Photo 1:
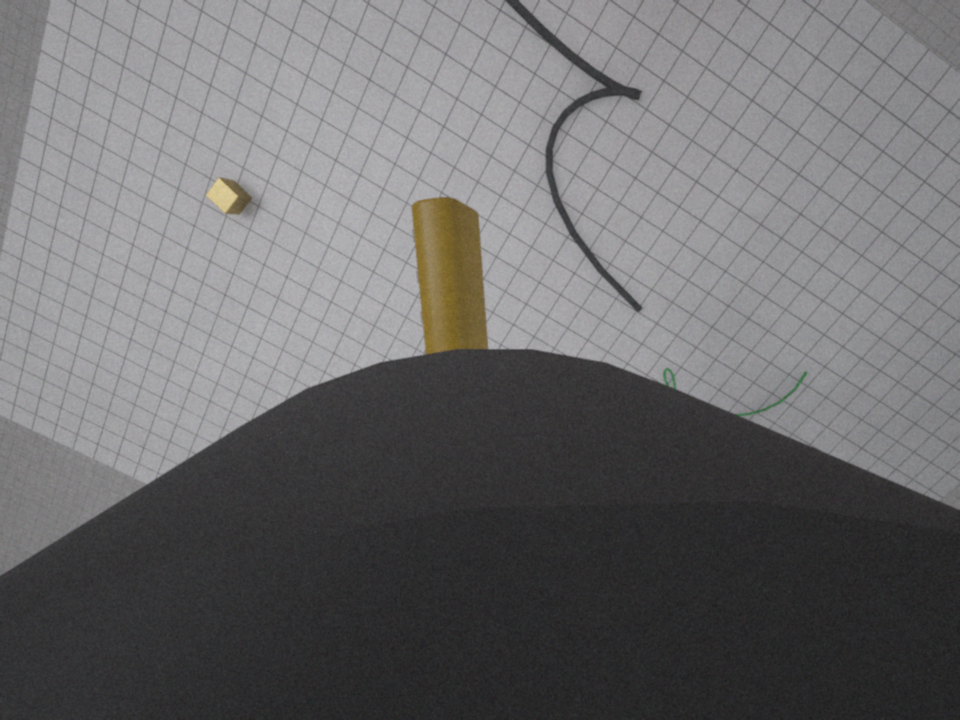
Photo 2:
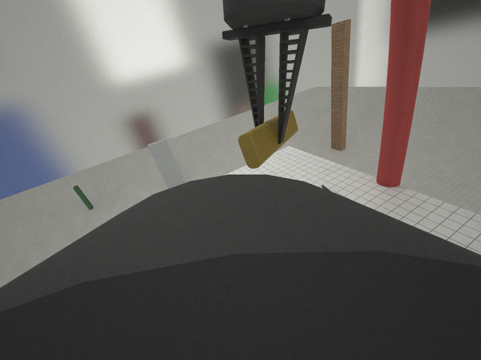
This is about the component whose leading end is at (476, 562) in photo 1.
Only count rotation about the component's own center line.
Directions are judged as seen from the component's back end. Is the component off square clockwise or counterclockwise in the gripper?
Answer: clockwise

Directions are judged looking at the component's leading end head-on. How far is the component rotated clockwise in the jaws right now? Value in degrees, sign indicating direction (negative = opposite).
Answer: -20

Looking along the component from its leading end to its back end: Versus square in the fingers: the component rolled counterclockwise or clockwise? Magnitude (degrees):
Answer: 20° counterclockwise
